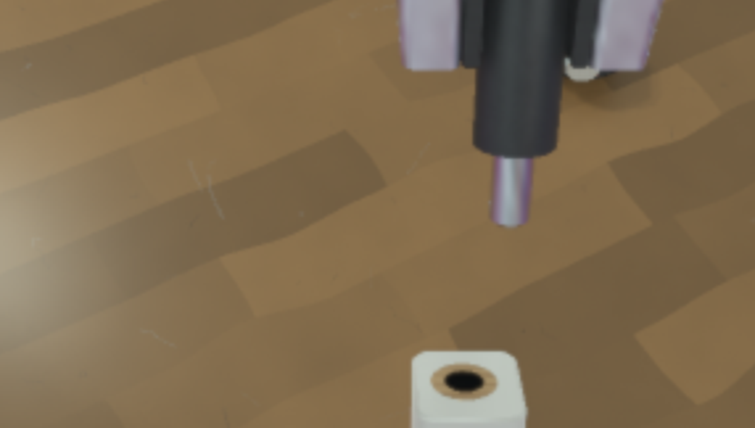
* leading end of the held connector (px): [508, 222]
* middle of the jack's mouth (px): [464, 381]
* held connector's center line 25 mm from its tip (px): [522, 31]
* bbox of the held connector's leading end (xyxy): [494, 216, 523, 228]
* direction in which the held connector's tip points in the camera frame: [-0.01, 0.85, 0.53]
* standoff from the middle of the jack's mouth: 24.9 mm
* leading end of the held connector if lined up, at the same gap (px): [472, 222]
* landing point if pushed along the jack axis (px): [497, 381]
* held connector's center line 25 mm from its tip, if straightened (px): [522, 31]
